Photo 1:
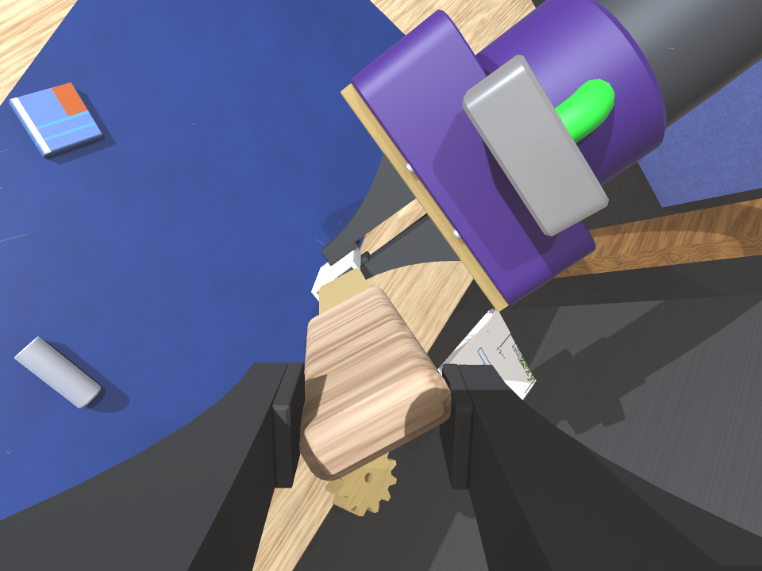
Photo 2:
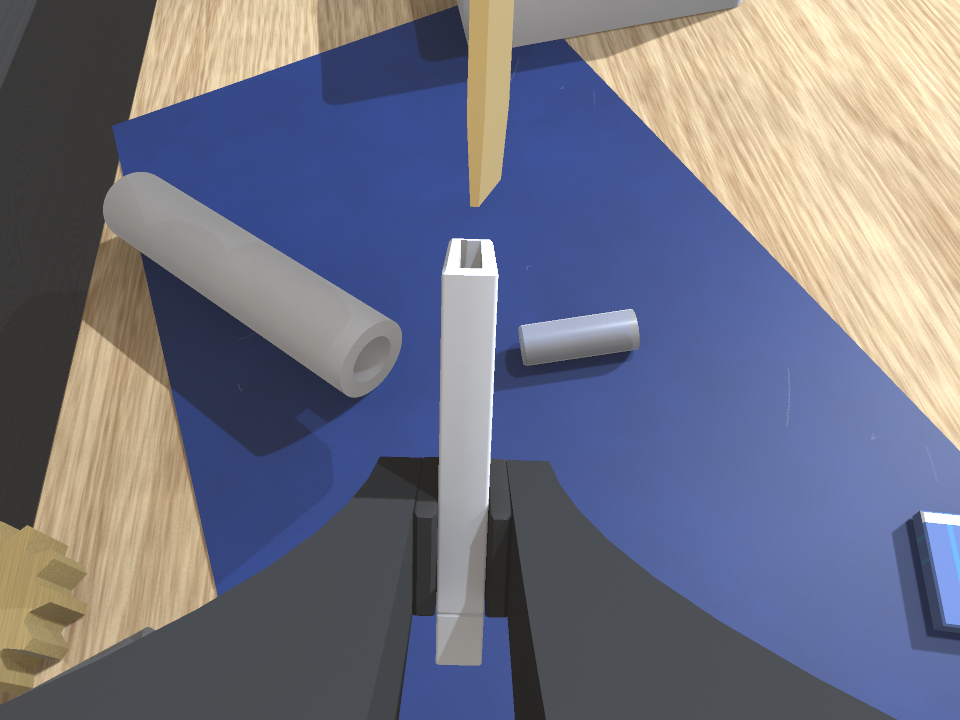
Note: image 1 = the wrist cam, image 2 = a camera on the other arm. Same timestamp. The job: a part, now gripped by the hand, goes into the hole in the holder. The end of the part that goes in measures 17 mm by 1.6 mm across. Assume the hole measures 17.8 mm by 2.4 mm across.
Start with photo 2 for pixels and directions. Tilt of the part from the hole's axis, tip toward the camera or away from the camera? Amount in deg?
6° away
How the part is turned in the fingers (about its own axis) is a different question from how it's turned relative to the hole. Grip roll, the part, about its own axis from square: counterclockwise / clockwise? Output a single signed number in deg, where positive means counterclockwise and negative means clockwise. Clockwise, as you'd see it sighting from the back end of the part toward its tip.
28
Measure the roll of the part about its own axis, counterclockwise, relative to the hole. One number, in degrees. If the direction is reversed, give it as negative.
-10
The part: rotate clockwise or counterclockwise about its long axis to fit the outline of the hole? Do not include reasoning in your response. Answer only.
counterclockwise
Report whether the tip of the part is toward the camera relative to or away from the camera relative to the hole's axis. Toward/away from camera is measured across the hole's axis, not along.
toward
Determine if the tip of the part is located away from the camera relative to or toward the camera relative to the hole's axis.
toward
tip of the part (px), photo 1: [339, 277]
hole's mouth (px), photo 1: [335, 281]
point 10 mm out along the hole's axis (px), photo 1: [334, 287]
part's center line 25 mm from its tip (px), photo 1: [342, 289]
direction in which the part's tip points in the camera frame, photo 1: [-0.12, -0.17, 0.98]
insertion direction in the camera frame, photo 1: [-0.03, -0.23, 0.97]
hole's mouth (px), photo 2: [470, 252]
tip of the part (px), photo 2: [487, 191]
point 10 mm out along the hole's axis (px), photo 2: [473, 158]
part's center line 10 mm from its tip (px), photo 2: [491, 86]
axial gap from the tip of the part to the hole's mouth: 7 mm
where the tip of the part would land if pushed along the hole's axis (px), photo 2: [484, 258]
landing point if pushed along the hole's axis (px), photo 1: [339, 274]
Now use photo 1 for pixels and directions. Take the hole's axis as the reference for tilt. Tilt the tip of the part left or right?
Right
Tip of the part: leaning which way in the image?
Left
